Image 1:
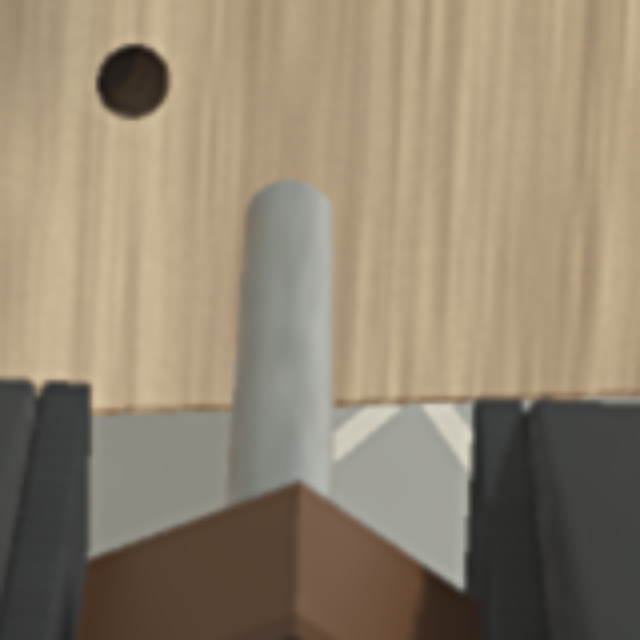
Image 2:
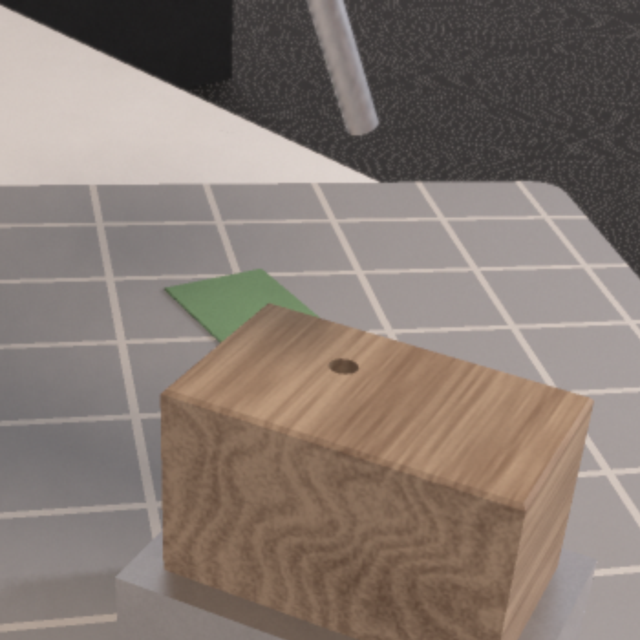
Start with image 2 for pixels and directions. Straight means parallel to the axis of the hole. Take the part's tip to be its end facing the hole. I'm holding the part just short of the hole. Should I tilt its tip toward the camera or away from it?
Toward the camera.

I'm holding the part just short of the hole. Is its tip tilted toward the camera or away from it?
Away from the camera.

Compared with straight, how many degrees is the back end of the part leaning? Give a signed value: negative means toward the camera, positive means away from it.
-9°

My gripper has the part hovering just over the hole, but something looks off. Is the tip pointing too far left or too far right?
Too far right.

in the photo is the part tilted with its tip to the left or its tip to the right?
right

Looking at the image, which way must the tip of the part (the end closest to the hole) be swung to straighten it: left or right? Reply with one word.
left
